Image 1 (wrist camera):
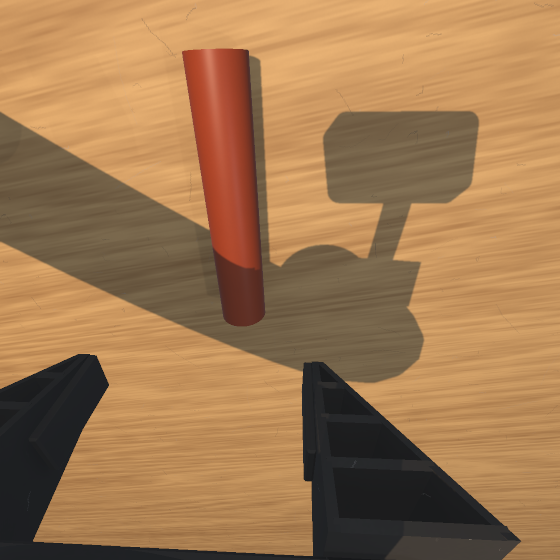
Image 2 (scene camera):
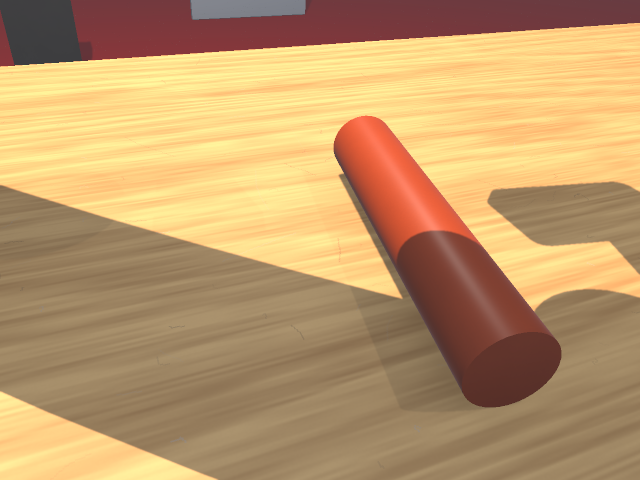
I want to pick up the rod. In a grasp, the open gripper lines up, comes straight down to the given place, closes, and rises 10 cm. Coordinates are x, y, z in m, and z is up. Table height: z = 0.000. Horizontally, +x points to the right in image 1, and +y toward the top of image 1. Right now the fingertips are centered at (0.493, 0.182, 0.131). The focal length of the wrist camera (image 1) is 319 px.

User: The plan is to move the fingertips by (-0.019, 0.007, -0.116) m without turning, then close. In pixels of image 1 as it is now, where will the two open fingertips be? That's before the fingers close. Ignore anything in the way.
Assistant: (167, 210) and (267, 212)

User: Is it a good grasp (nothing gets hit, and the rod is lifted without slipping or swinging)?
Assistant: Yes

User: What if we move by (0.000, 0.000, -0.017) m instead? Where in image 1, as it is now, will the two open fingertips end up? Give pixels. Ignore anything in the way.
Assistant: (130, 330) and (302, 336)

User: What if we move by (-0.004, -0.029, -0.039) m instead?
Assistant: (157, 346) and (288, 350)

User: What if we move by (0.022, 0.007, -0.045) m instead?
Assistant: (207, 273) and (355, 277)

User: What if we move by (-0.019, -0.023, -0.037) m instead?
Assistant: (118, 338) and (254, 342)

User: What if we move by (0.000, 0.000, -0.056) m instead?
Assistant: (166, 272) and (300, 276)

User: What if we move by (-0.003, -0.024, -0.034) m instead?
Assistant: (152, 345) and (291, 349)

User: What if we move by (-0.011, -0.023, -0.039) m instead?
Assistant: (138, 336) and (273, 340)
